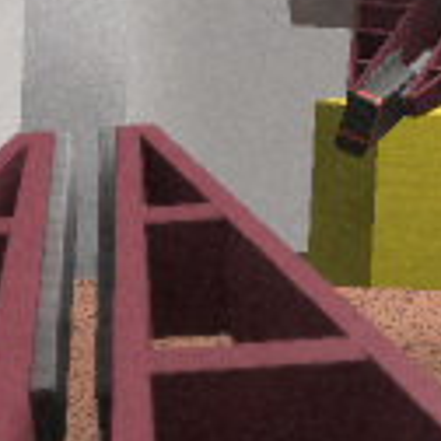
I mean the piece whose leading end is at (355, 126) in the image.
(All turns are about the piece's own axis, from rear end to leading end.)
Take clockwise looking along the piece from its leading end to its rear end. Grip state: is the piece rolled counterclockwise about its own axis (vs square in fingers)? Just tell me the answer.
no
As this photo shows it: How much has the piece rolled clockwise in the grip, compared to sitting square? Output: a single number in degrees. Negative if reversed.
18
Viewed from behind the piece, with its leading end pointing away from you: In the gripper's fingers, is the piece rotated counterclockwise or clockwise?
counterclockwise
